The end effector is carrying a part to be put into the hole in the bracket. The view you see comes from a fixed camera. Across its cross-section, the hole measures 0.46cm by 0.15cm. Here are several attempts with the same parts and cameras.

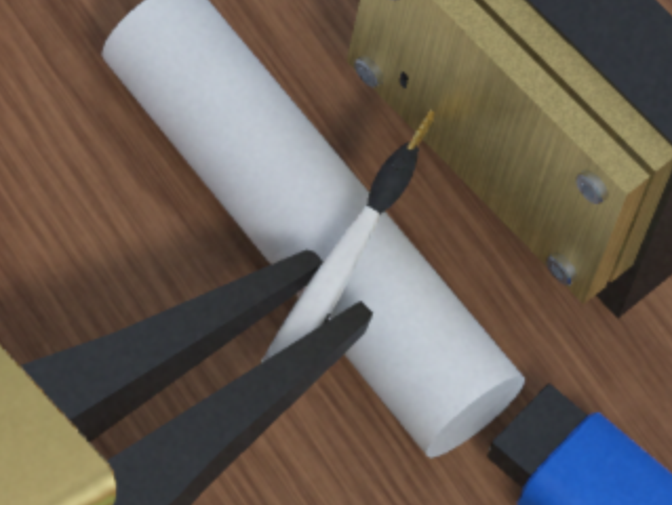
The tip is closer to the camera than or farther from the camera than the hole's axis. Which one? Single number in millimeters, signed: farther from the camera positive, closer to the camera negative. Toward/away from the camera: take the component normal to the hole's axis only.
-1.6
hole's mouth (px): (403, 79)
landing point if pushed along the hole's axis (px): (434, 112)

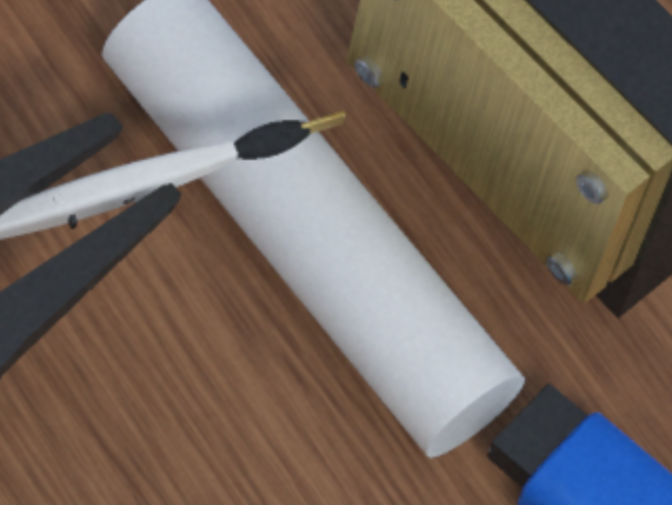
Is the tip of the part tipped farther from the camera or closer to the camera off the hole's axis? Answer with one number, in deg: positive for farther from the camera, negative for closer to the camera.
-3
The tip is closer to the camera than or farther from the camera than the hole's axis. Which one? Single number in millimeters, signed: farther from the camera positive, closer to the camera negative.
-3.2
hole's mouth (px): (403, 79)
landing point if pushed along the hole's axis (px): (405, 69)

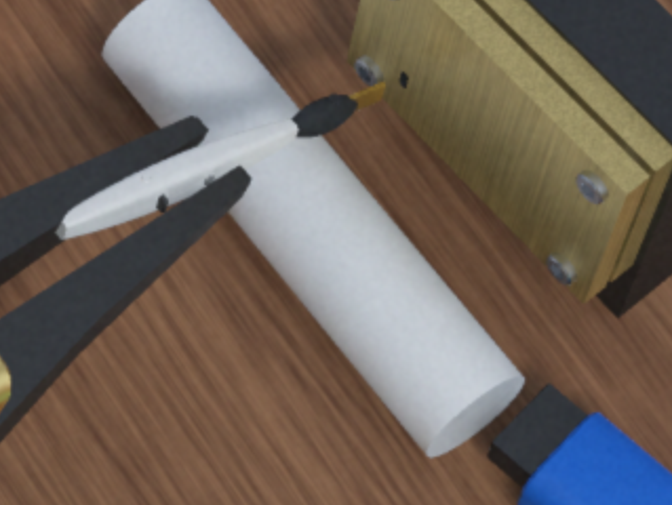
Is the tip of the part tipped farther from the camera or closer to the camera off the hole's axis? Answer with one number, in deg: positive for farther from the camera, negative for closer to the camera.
+14
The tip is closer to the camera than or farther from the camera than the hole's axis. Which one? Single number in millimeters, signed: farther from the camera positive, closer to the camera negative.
-2.5
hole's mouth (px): (403, 79)
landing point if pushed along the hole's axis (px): (405, 72)

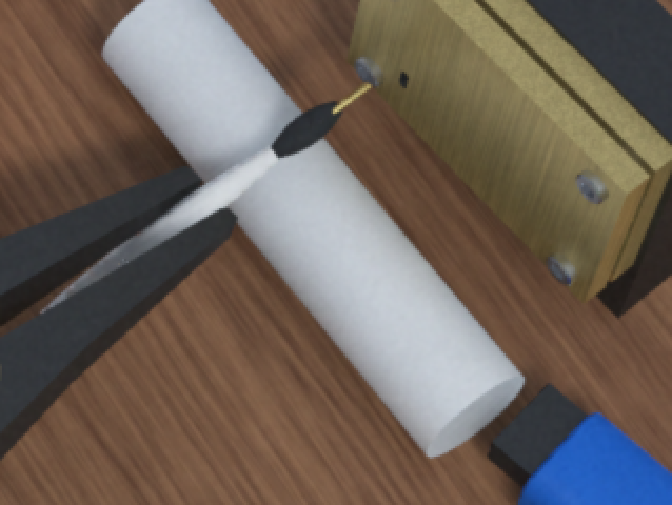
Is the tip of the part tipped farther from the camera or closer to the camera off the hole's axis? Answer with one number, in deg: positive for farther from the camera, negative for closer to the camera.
-21
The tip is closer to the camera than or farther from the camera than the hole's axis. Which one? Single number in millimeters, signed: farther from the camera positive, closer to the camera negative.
+0.5
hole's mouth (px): (403, 79)
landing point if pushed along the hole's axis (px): (392, 66)

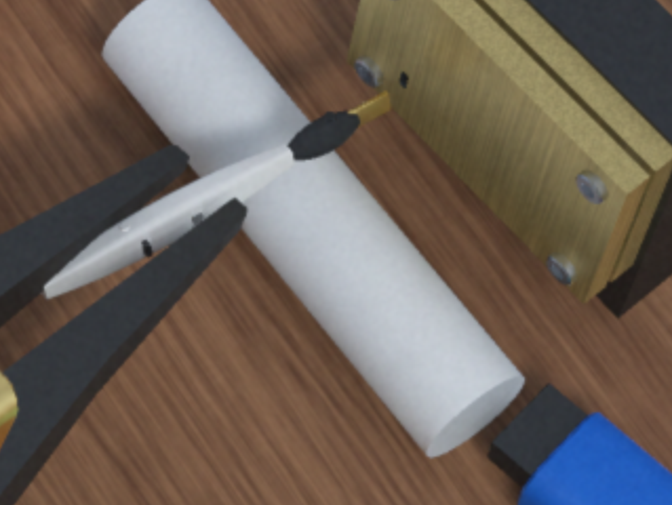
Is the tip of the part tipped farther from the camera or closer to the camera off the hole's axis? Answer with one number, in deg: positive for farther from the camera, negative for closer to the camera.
-2
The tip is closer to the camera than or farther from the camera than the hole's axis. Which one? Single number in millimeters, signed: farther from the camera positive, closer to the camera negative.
-3.0
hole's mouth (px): (403, 79)
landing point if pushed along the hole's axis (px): (413, 80)

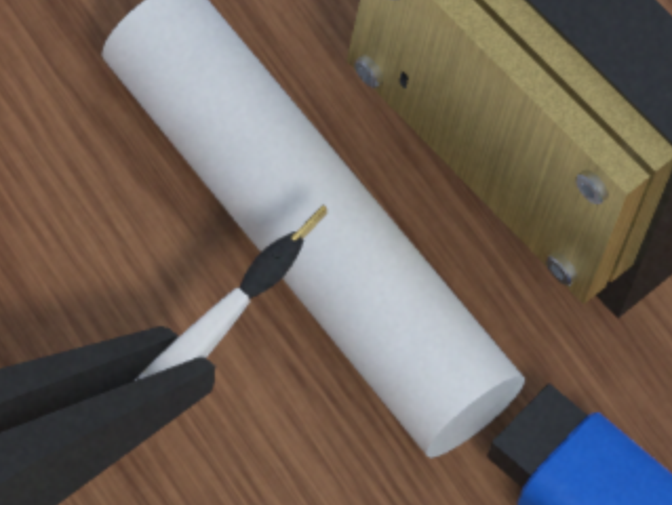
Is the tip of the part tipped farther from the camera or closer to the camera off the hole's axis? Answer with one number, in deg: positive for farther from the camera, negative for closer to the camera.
-10
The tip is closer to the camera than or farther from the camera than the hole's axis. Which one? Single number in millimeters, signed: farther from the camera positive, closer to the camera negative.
-3.5
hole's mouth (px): (403, 79)
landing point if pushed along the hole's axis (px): (443, 116)

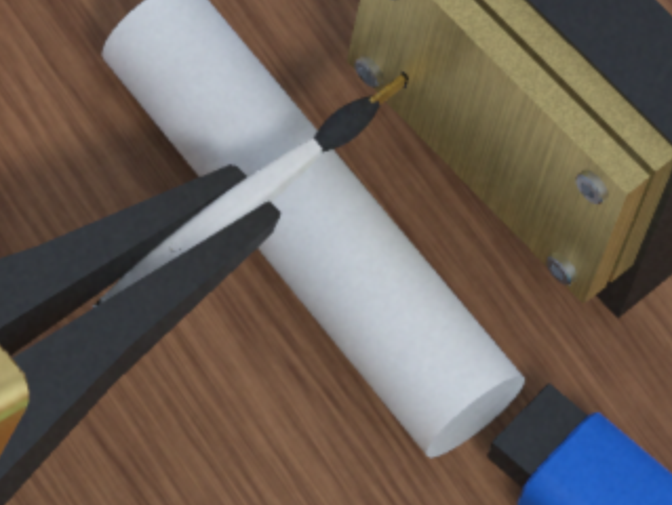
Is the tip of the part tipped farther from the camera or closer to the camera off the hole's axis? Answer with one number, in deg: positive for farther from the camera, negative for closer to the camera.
0
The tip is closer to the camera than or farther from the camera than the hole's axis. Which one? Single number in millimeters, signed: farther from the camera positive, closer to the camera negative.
0.0
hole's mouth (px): (403, 79)
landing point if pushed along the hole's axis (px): (403, 79)

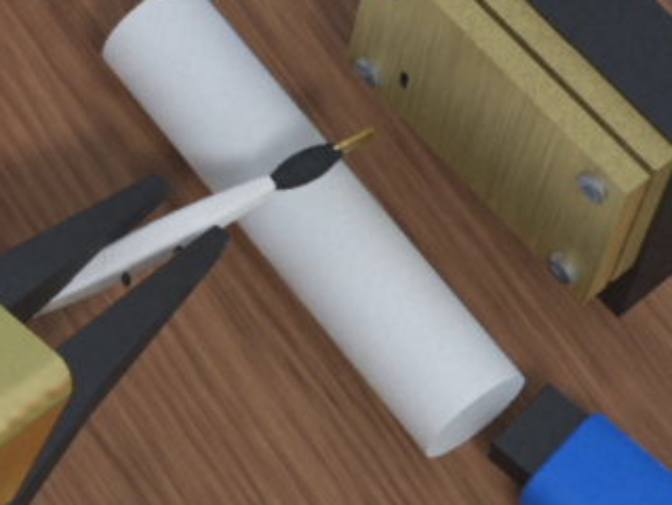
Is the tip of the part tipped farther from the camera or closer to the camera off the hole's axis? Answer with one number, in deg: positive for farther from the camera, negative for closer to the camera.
-3
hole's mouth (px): (403, 79)
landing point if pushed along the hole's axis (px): (415, 99)
